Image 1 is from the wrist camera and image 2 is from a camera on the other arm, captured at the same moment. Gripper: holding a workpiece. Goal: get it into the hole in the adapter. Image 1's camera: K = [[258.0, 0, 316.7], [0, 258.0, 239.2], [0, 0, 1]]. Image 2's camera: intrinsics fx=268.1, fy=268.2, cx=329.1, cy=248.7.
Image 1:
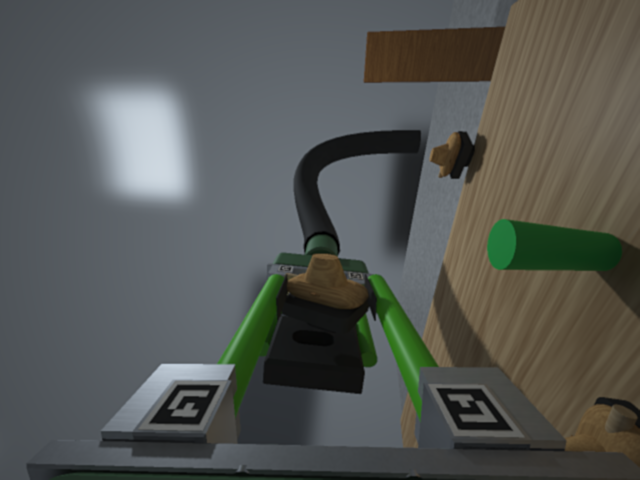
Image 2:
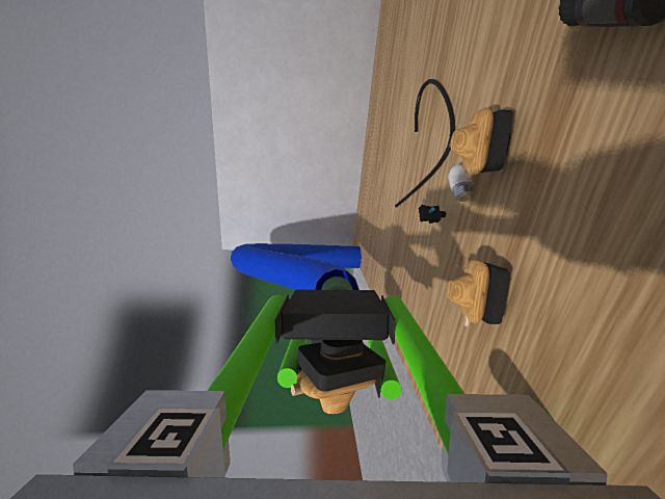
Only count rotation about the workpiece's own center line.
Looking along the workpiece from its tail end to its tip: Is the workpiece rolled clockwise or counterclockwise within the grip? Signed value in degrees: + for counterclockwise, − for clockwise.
-30.5

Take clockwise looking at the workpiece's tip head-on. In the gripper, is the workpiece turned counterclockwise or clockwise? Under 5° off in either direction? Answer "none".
counterclockwise

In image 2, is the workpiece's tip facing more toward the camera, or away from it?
toward
